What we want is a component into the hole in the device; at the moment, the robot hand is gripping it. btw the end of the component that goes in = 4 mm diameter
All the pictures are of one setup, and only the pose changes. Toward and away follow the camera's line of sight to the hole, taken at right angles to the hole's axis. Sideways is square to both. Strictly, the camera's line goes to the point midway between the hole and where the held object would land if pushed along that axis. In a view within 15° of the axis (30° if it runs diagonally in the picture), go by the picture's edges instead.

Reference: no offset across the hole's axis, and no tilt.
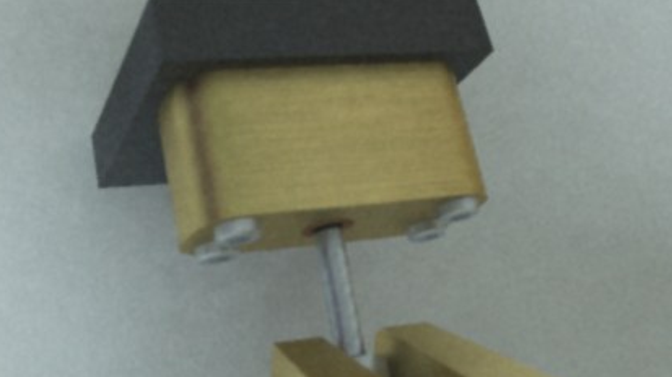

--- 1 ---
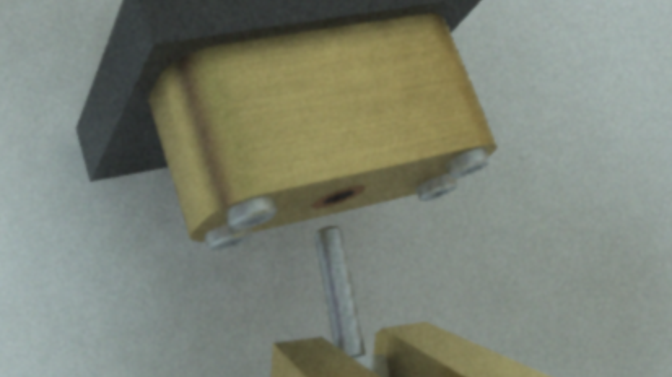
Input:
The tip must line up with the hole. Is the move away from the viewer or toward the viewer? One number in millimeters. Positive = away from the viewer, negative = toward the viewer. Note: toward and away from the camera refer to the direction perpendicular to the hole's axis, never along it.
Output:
-5
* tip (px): [327, 228]
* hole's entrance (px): [338, 197]
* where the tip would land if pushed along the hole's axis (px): [321, 211]

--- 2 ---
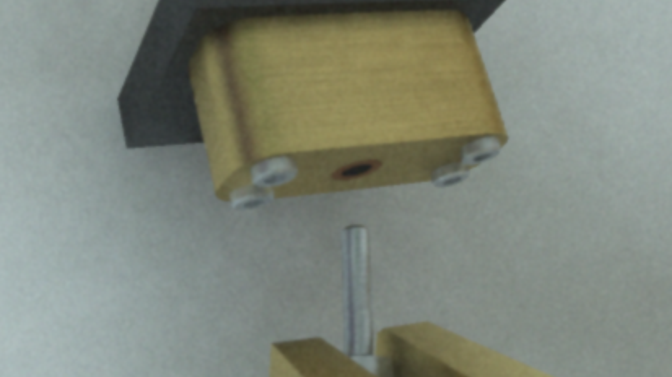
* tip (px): [355, 227]
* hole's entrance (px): [356, 170]
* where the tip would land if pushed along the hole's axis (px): [341, 172]

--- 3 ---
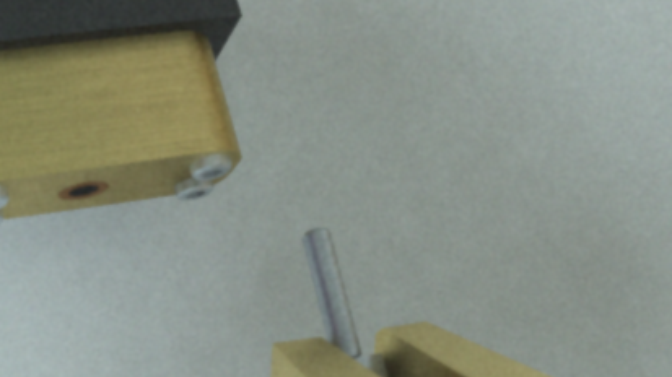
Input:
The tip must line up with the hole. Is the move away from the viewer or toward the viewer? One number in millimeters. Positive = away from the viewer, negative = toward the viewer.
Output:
6
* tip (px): [314, 230]
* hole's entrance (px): [83, 190]
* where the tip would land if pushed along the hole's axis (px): [284, 125]

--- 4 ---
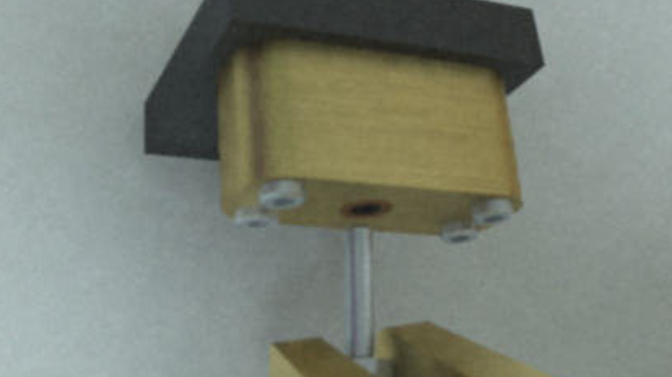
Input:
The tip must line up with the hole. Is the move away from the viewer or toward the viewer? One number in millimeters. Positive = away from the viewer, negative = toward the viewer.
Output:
2
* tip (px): [357, 227]
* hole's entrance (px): [366, 209]
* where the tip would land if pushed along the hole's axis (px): [356, 205]
